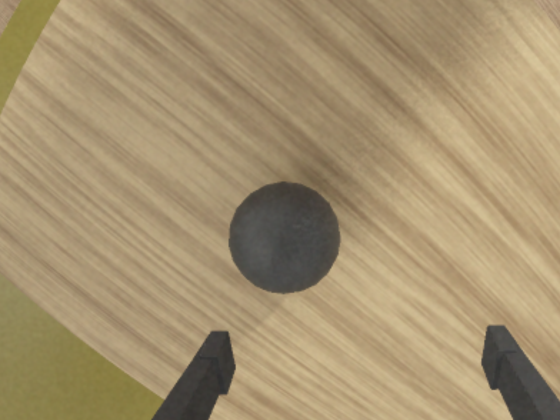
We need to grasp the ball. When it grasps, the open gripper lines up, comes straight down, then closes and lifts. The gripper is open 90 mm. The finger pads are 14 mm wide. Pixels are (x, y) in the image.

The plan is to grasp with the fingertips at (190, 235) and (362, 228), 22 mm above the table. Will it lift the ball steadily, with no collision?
Yes.
